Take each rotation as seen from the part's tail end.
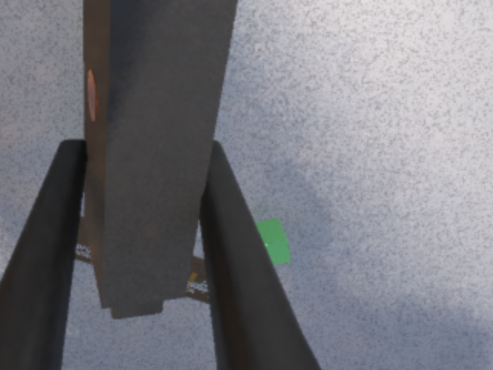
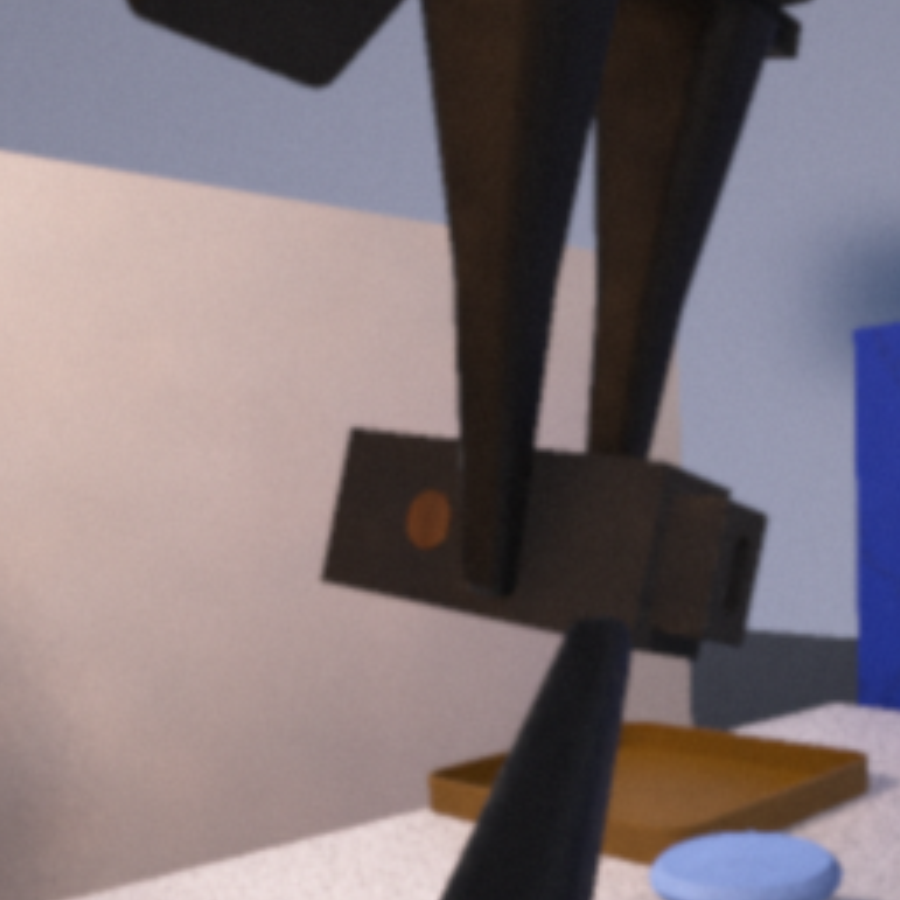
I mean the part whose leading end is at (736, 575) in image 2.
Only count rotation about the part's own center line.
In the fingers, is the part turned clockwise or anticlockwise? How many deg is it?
Anticlockwise, 13.5°
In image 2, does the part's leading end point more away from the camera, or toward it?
Toward
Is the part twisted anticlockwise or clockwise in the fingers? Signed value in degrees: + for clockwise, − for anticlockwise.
-13.5
